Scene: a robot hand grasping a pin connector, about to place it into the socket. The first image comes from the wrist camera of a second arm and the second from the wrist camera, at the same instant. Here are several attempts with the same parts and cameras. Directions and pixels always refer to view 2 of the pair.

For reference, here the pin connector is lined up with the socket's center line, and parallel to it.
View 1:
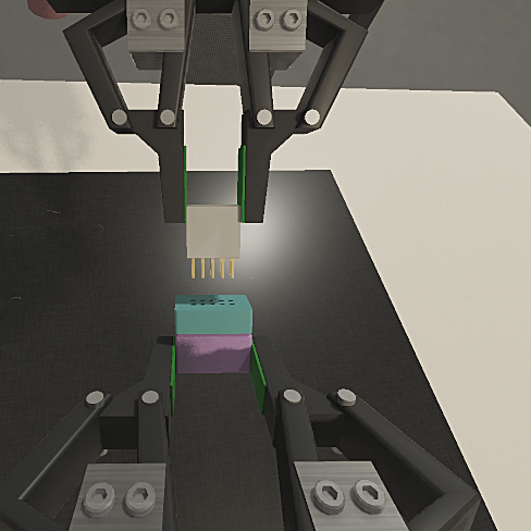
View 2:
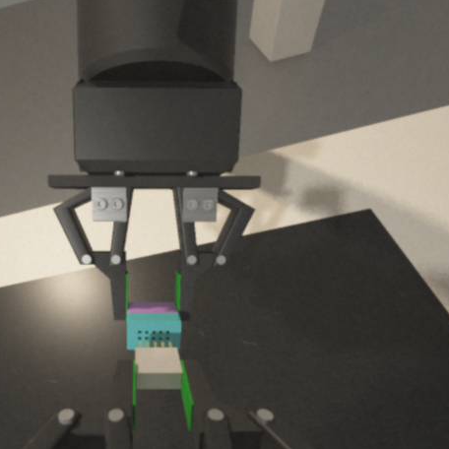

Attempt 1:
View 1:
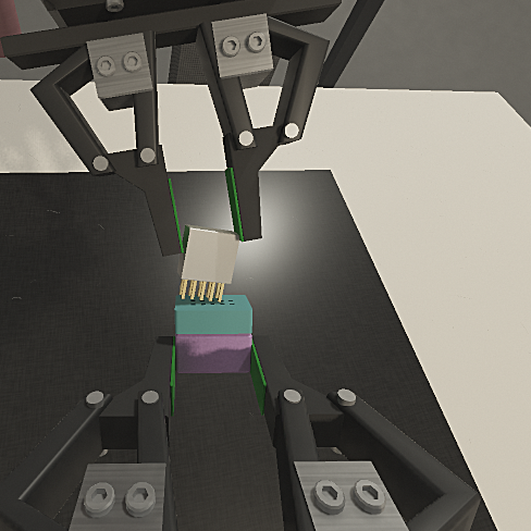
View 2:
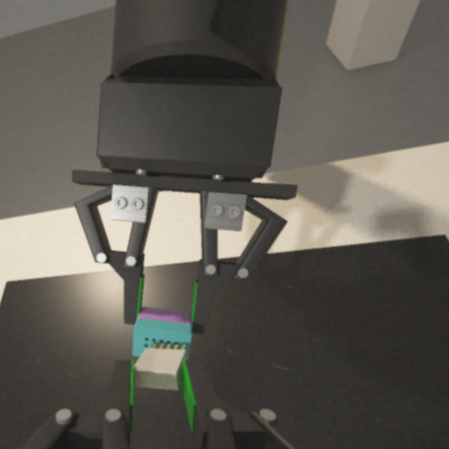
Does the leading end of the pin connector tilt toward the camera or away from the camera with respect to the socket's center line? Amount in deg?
0°
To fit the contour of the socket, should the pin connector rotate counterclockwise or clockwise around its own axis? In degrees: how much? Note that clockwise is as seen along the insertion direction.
Clockwise, 13°
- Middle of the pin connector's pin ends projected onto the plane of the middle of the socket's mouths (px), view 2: (170, 347)
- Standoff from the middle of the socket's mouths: 2 mm

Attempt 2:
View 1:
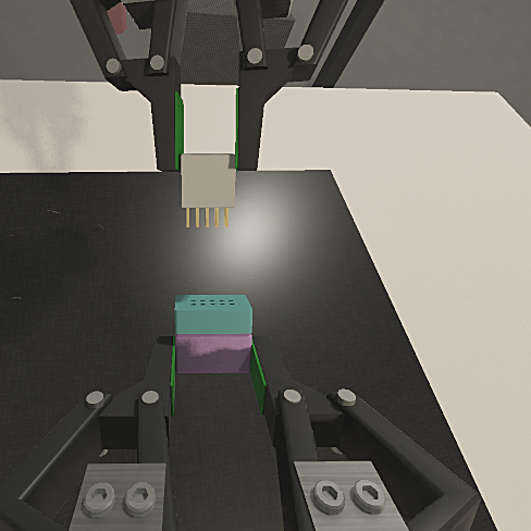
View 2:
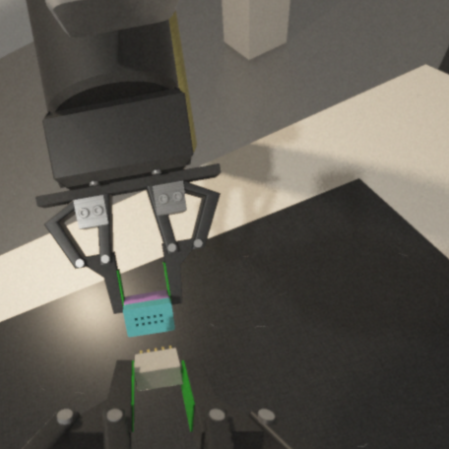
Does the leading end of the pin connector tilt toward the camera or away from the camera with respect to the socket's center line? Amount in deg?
Away, 7°
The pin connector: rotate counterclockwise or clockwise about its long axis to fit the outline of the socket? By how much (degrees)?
Clockwise, 1°
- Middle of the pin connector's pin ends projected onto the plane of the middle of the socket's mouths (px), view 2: (153, 327)
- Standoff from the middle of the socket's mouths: 28 mm
